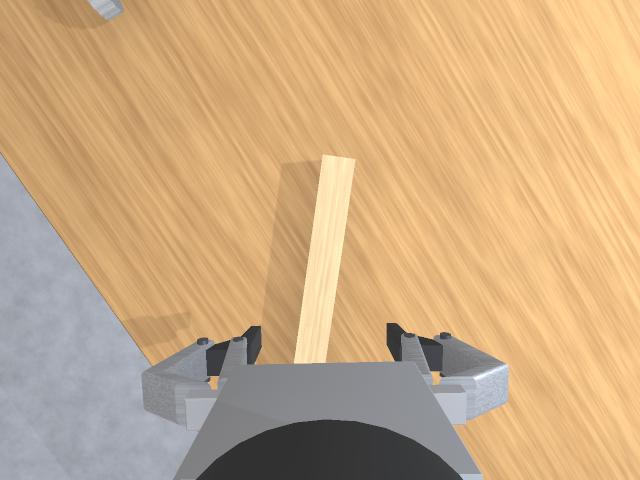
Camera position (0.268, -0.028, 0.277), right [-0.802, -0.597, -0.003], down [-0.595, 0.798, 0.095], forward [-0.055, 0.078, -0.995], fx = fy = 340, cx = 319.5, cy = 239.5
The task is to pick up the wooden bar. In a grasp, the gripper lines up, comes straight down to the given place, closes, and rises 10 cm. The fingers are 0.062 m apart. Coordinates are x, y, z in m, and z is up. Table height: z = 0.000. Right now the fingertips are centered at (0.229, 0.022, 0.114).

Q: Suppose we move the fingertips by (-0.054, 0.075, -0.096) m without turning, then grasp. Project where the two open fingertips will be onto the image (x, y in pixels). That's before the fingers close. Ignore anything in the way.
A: (281, 403) and (358, 401)

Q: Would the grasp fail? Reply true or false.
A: false
